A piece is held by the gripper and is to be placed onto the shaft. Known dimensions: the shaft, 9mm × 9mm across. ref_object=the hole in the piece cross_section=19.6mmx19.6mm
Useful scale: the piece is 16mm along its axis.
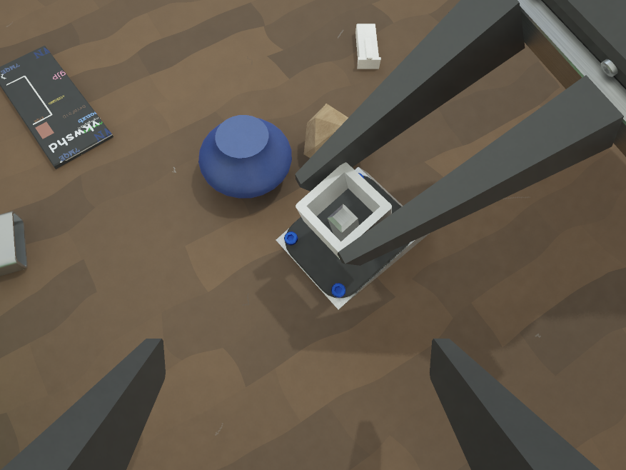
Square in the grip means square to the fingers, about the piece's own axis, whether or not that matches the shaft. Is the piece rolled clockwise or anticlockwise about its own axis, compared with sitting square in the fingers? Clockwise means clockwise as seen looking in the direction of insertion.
anticlockwise

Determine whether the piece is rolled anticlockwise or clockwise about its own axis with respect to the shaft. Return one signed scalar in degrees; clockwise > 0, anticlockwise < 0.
0

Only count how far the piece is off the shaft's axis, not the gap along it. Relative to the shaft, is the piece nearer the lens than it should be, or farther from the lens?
Nearer

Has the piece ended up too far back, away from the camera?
No

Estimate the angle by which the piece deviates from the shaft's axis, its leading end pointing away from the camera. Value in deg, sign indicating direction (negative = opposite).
0

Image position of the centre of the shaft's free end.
(342, 216)

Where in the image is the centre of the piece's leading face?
(346, 219)

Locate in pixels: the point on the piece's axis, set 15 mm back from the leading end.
(343, 207)

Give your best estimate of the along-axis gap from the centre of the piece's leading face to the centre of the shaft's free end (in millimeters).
2.6 mm

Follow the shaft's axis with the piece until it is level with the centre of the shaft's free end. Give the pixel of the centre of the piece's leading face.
(347, 221)

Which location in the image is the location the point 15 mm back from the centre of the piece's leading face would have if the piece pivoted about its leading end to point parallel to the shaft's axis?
(343, 207)
